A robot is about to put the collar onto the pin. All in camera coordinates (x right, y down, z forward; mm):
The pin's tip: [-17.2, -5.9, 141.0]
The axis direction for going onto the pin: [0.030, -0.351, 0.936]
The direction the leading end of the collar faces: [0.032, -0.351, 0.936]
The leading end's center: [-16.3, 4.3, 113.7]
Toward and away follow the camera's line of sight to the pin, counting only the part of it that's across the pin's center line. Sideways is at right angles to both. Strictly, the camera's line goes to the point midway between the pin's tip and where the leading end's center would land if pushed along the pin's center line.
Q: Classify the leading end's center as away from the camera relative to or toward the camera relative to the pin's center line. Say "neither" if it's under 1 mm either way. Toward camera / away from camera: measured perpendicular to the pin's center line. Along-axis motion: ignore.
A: neither
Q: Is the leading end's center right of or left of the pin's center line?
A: right
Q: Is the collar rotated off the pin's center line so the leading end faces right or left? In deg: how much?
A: 0°
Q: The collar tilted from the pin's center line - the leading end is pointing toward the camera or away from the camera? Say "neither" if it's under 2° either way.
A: neither
